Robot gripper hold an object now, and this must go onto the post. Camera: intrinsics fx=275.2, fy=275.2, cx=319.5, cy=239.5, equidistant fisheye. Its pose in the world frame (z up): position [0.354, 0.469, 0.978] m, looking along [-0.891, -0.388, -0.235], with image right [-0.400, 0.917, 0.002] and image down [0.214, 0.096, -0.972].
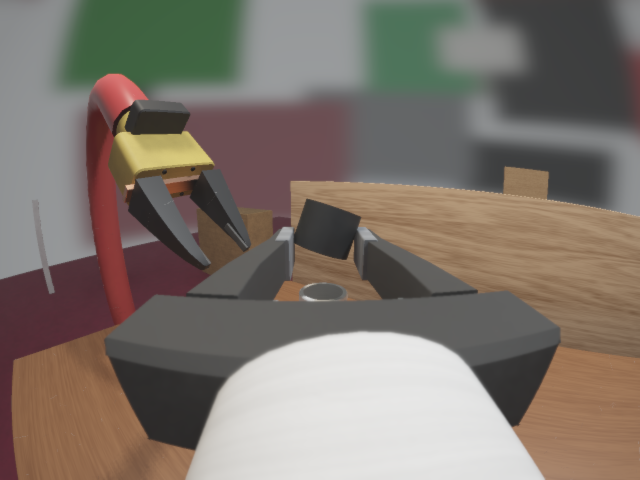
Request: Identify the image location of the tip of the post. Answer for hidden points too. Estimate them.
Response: (323,291)
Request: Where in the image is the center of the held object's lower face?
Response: (319,250)
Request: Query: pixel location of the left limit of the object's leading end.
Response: (292,240)
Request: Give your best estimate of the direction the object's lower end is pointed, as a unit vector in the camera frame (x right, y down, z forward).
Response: [-0.32, 0.94, 0.08]
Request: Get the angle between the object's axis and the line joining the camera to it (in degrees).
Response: 83 degrees
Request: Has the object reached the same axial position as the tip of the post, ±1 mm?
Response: No
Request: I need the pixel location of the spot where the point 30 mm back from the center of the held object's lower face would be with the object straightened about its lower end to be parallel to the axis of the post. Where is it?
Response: (319,205)
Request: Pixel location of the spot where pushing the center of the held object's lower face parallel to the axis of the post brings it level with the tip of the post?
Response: (319,289)
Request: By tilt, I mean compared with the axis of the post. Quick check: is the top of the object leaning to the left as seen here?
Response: No.
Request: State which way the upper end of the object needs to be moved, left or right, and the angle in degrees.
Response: Left, 18 degrees
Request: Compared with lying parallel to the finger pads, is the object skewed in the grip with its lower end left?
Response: Yes
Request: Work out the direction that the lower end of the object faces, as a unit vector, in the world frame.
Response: [0.26, -0.23, -0.94]
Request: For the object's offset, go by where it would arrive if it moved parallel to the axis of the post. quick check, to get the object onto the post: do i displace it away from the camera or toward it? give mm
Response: toward the camera, 4 mm
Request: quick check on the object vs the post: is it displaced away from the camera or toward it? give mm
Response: away from the camera, 4 mm
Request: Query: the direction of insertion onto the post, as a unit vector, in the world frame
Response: [0.00, 0.00, -1.00]
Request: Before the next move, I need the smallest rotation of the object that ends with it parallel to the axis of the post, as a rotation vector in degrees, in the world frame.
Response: [14, 15, 0]
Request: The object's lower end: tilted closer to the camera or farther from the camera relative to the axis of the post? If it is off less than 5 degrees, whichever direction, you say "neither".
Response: Closer
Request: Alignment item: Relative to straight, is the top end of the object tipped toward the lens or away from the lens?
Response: The top end is tipped 9° away from the lens.
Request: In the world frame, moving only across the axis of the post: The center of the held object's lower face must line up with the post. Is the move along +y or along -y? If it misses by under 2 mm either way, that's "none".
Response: +y
